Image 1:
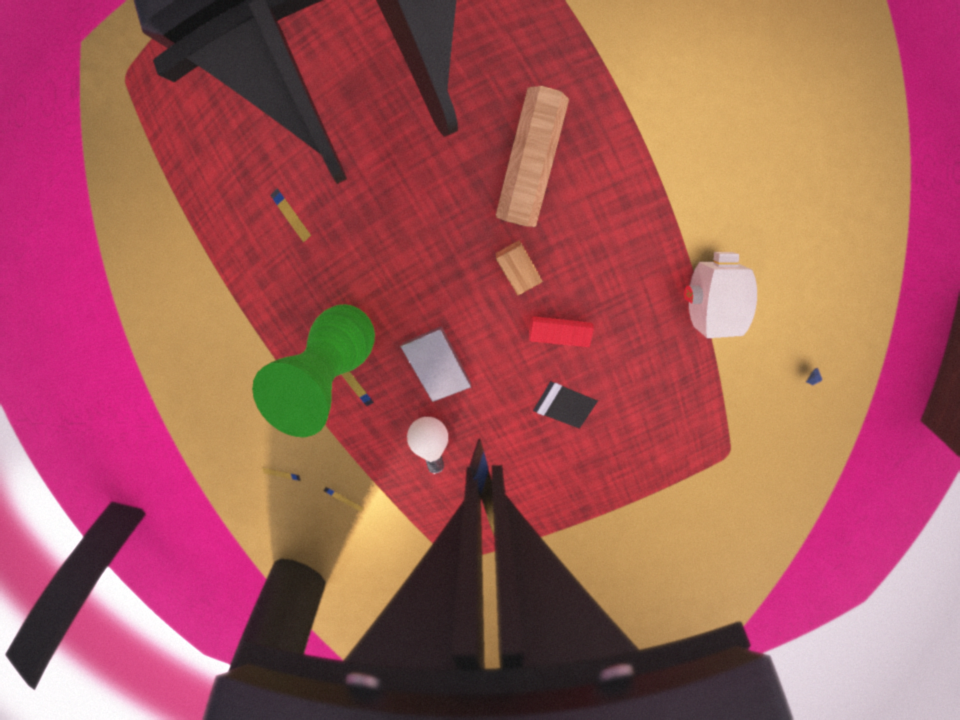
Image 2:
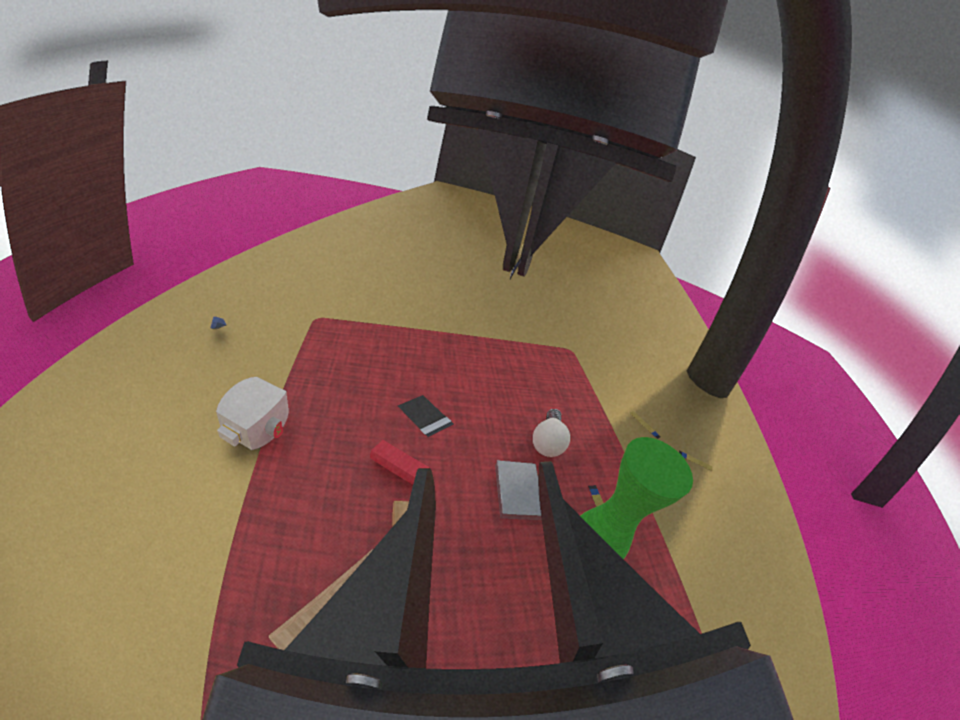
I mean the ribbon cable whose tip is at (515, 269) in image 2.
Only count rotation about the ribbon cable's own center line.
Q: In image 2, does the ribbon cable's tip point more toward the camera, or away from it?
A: toward
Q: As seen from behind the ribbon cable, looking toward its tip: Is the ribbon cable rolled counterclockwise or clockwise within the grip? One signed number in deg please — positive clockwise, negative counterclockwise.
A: -15
